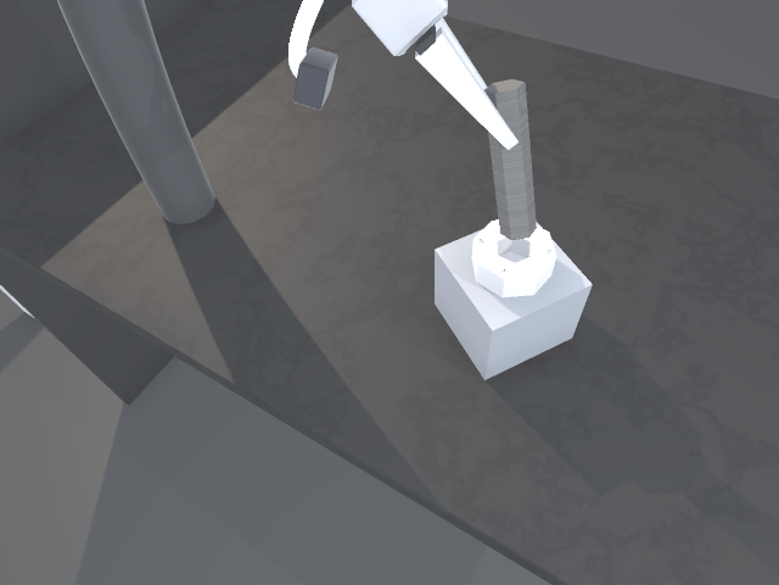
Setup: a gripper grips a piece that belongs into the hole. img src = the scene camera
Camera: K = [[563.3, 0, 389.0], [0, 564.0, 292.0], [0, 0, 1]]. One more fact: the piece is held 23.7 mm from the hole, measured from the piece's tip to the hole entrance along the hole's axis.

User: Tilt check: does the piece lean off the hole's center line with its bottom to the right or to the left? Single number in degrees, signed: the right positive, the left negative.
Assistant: 13

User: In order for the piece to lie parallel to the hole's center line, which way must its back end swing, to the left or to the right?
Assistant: right

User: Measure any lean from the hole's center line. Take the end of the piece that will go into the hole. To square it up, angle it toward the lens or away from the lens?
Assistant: Away from the lens
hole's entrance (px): (514, 247)
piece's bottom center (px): (518, 231)
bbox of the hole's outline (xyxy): [497, 234, 531, 261]
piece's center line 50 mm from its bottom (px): (513, 183)
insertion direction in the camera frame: [0.07, 0.58, 0.81]
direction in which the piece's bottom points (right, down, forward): [0.21, 0.80, 0.56]
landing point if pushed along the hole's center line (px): (515, 248)
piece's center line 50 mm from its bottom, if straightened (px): (525, 193)
